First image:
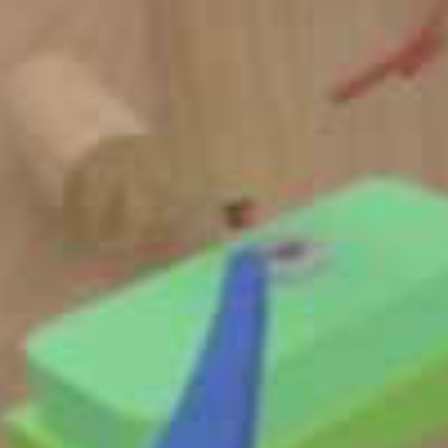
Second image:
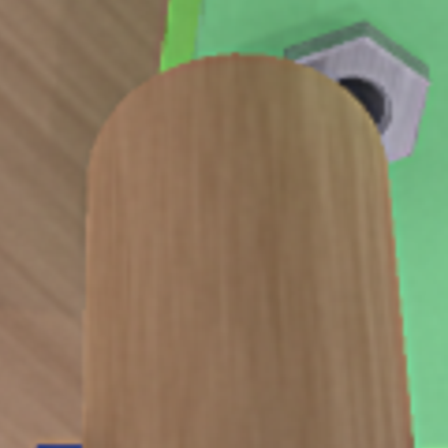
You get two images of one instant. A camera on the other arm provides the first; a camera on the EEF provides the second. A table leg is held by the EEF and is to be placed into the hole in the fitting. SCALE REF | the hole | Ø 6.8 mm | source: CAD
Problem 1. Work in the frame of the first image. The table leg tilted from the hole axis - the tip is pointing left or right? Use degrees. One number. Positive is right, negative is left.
-2
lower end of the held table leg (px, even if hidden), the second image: (235, 117)
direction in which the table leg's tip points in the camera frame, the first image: [0.03, 0.85, 0.53]
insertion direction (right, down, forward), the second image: [0.06, -0.67, 0.74]
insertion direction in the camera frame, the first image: [0.07, 0.86, 0.50]
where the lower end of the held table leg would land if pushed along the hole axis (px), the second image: (235, 107)
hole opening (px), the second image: (350, 112)
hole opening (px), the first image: (284, 248)
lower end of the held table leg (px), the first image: (240, 223)
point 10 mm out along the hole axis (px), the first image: (278, 198)
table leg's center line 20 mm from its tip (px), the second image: (239, 237)

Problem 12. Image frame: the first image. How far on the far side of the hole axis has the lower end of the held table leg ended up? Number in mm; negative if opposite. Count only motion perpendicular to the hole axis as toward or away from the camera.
8

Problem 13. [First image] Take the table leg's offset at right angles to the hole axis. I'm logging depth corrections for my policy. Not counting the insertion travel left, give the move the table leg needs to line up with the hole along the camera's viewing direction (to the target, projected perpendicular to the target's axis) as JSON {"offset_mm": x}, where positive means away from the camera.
{"offset_mm": -8}
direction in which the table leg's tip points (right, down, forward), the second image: [0.02, -0.68, 0.74]
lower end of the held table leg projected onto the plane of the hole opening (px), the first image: (241, 232)

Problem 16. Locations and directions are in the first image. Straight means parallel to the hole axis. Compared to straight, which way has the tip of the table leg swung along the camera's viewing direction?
Away from the camera

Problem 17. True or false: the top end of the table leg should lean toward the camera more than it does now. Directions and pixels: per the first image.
False

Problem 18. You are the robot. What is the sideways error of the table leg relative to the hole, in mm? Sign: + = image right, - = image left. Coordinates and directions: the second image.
-11 mm

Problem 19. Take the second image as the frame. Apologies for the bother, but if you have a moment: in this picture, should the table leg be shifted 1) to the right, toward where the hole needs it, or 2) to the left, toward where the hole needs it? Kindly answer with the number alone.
1
